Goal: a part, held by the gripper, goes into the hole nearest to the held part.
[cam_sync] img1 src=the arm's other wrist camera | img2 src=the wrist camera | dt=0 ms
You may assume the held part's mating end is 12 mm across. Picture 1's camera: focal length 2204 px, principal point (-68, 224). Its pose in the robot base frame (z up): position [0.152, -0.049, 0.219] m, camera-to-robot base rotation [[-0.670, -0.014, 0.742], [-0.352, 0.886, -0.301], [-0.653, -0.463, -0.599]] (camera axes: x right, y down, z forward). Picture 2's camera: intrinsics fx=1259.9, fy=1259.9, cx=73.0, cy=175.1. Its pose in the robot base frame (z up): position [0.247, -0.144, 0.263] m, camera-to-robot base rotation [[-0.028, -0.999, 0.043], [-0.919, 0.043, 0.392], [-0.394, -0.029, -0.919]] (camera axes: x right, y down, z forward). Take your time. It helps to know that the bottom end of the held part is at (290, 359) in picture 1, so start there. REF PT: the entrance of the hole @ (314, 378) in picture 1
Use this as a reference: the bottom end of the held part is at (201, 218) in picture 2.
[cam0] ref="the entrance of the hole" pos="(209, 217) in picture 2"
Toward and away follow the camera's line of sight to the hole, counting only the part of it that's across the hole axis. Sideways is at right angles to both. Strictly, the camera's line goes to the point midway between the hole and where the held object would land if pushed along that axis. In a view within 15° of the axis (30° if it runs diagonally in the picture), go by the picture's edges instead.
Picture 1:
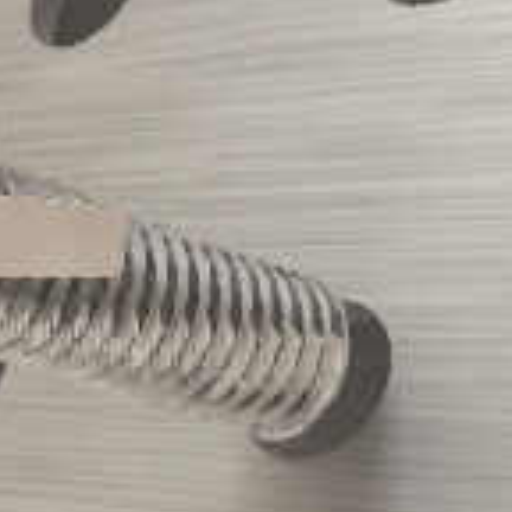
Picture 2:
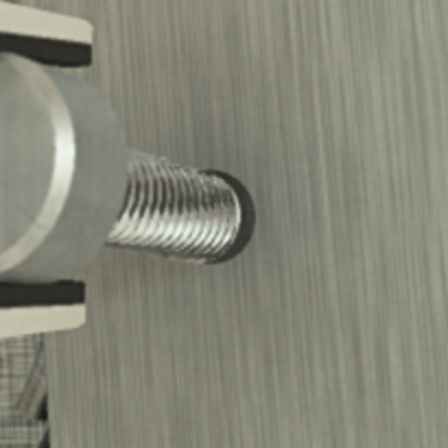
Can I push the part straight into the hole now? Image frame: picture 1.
Not yet. Tilt the part's tail end 13.8° toward the top of the picture, pivoting on its leading end. Then slide it straight in.
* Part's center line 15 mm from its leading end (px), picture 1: (129, 304)
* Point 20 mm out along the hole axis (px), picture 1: (144, 248)
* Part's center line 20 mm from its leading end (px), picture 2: (117, 197)
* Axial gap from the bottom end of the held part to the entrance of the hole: 3 mm
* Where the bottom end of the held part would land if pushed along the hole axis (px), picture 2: (209, 218)
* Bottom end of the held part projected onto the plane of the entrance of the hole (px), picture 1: (316, 379)
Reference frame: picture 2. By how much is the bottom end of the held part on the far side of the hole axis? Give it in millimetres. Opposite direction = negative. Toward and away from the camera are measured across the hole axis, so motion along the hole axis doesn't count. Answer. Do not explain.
0
